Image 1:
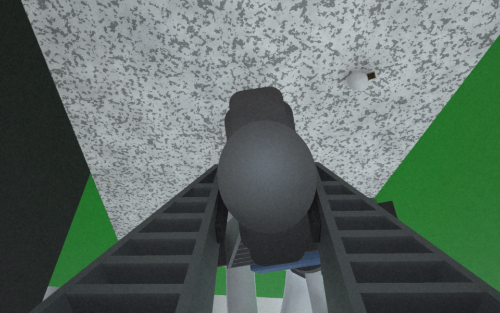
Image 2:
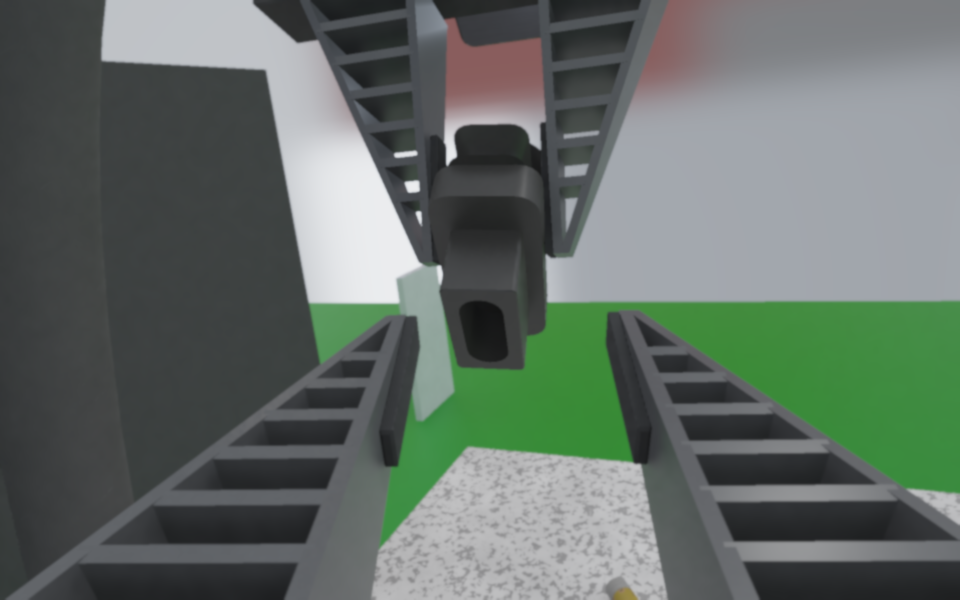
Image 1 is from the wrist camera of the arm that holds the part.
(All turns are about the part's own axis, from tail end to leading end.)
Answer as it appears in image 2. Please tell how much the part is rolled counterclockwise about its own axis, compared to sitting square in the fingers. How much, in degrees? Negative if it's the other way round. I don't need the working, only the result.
-7

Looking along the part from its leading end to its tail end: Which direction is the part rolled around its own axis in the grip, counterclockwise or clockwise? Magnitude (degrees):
Clockwise, 7 deg
